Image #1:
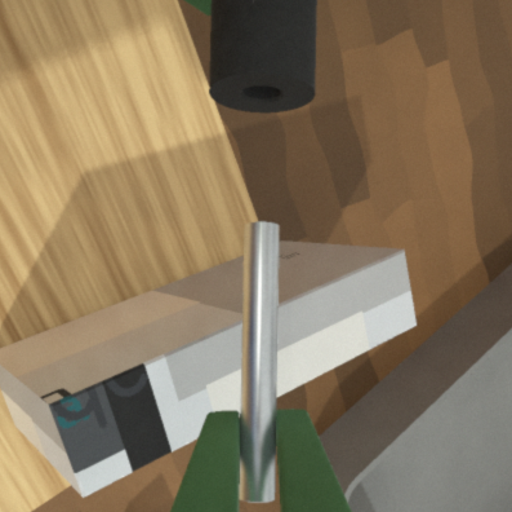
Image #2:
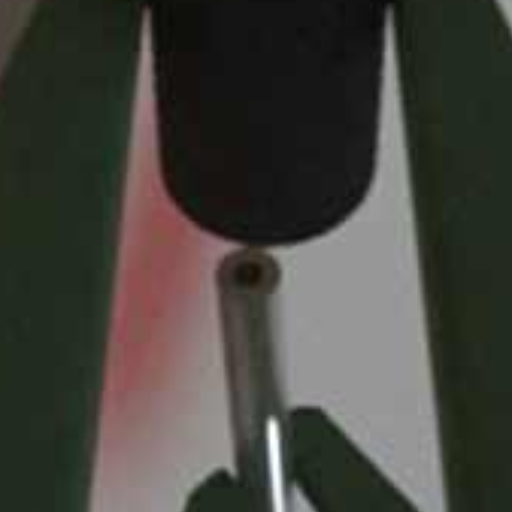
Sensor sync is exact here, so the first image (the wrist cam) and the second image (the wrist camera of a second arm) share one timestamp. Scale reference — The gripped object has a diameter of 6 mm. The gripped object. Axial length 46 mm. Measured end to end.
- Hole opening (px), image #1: (262, 94)
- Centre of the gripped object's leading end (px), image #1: (261, 226)
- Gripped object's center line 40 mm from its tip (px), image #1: (257, 465)
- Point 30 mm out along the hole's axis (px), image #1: (258, 276)
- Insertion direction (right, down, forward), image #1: [0.02, -1.00, 0.01]
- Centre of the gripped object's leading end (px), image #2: (248, 274)
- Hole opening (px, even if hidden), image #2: (267, 153)
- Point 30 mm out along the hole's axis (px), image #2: (267, 355)
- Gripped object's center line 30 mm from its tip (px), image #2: (262, 453)
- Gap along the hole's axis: 21 mm
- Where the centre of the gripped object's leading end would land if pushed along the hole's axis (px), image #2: (245, 126)
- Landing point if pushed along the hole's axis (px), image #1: (264, 101)

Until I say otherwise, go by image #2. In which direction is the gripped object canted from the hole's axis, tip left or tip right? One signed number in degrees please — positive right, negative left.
-2

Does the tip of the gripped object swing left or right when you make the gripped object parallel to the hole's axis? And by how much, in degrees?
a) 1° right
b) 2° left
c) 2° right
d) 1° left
c

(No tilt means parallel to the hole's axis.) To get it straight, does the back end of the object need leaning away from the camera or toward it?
Away from the camera

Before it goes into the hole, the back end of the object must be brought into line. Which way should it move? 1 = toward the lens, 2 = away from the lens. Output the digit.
2

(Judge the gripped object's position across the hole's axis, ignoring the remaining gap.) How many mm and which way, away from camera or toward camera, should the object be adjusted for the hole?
3 mm toward the camera.

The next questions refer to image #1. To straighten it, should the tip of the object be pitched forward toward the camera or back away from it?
The tip should be pitched forward toward the camera.
